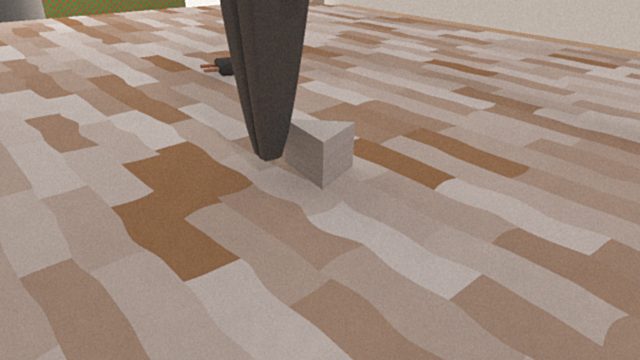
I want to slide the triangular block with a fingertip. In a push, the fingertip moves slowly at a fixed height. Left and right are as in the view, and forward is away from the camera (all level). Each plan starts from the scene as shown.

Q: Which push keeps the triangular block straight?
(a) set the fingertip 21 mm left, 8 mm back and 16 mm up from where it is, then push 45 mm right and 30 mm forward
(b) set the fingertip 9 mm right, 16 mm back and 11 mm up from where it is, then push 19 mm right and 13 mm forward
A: (b)
